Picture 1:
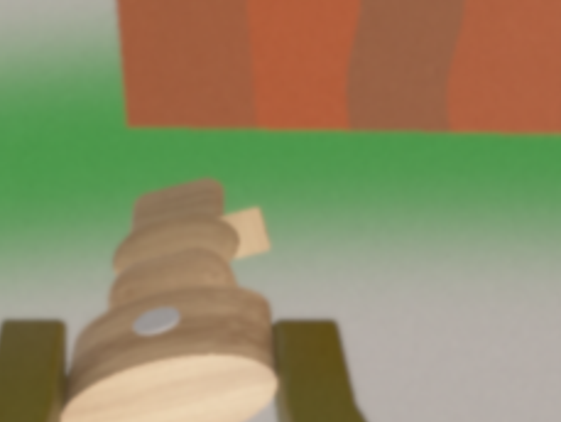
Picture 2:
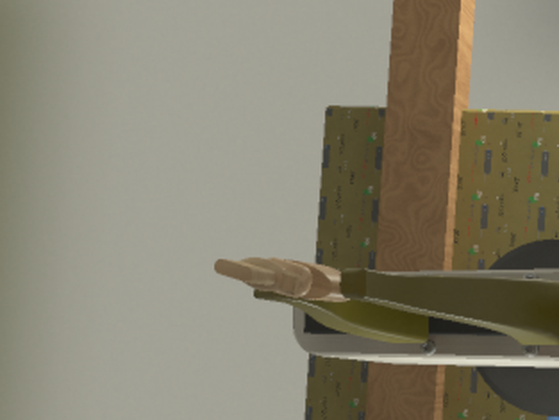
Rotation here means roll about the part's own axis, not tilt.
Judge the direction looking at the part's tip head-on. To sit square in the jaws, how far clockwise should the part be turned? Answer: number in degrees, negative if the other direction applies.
-16
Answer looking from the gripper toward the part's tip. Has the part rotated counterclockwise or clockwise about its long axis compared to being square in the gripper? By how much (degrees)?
16° counterclockwise
